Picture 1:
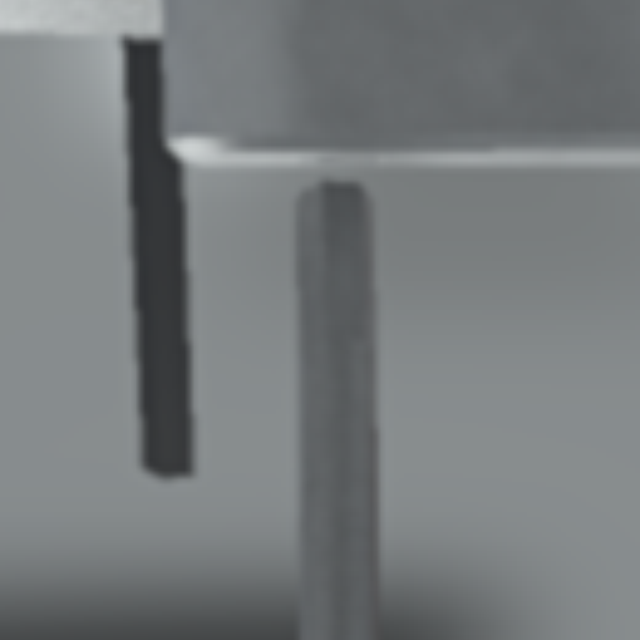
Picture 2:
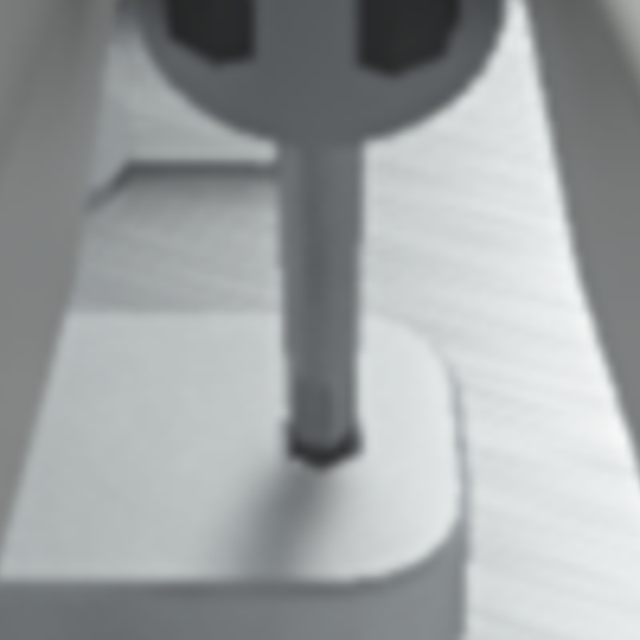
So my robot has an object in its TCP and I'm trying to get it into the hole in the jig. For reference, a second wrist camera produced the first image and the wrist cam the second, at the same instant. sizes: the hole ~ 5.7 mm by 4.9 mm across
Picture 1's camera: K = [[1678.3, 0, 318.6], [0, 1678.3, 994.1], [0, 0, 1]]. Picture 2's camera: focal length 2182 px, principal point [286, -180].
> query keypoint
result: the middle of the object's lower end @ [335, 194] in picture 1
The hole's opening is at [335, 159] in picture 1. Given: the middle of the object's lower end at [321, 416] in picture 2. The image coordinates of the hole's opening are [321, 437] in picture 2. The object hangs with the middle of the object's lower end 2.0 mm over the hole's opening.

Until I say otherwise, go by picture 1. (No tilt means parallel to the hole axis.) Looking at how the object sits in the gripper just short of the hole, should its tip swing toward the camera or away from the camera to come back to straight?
Its tip should swing 22° toward the camera.
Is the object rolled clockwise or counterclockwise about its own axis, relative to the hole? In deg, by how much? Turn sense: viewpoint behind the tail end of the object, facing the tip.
Unclear from this view: probably between 4° counterclockwise and 33° counterclockwise. I'd look again from closer, or from another side.
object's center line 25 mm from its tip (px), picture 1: [339, 588]
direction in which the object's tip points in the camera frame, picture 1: [-0.01, -1.00, -0.05]
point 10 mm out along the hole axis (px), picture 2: [321, 327]
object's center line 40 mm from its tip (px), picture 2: [321, 98]
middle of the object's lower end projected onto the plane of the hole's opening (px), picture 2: [321, 437]
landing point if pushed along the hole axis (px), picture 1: [335, 159]
